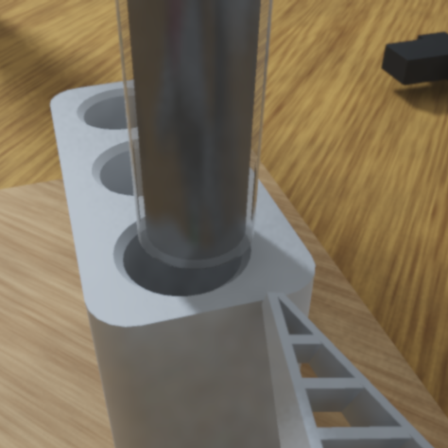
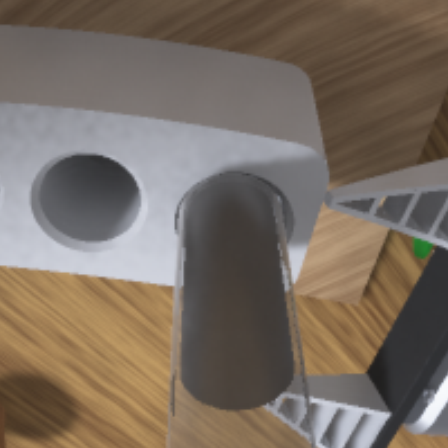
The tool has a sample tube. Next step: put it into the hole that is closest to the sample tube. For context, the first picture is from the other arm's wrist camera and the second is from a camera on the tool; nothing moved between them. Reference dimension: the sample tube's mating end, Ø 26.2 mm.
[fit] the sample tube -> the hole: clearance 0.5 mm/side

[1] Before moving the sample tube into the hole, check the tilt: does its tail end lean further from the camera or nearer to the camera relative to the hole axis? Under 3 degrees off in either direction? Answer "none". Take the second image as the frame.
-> none
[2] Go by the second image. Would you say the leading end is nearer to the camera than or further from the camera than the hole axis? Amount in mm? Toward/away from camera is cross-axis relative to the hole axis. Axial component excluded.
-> 4 mm nearer
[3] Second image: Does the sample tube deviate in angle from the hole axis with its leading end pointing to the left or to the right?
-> Left
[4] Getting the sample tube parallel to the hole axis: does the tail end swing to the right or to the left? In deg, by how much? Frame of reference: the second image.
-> 2 degrees left
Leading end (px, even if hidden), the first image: (195, 232)
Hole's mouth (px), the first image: (181, 248)
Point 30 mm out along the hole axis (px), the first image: (175, 127)
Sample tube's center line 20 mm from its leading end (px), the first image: (194, 157)
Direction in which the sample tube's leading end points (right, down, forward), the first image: [0.06, 0.74, 0.66]
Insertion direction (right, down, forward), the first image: [0.07, 0.77, 0.63]
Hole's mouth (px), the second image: (234, 224)
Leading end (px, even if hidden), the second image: (230, 215)
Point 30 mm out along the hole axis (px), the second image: (232, 295)
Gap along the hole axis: 2 mm
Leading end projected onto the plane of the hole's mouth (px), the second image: (230, 211)
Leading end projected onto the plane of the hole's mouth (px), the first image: (195, 240)
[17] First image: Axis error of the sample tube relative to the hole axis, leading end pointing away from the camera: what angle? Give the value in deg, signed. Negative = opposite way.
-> 2
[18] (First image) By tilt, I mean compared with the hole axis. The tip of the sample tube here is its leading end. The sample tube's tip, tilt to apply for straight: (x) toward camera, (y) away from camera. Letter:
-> x
